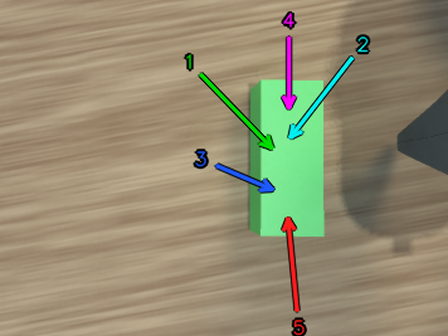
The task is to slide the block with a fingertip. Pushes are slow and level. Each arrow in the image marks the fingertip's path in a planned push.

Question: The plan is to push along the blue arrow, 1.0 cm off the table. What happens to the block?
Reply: It slides, and turns counterclockwise by about 15° (seen from above).
